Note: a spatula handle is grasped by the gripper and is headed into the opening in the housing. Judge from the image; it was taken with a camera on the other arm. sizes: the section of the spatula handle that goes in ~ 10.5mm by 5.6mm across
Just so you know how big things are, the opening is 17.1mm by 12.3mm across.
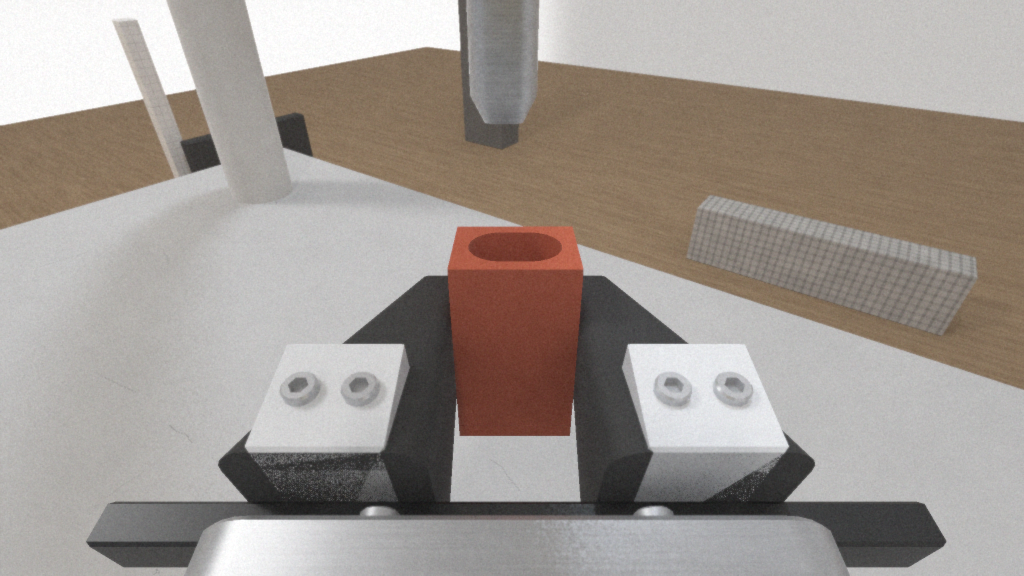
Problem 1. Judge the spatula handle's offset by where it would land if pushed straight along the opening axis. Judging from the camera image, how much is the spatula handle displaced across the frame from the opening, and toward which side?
1.9 mm toward the left

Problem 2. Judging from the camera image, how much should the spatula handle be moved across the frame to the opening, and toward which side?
1.9 mm toward the right

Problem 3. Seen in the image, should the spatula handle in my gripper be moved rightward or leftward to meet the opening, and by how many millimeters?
Rightward, 1.9 mm
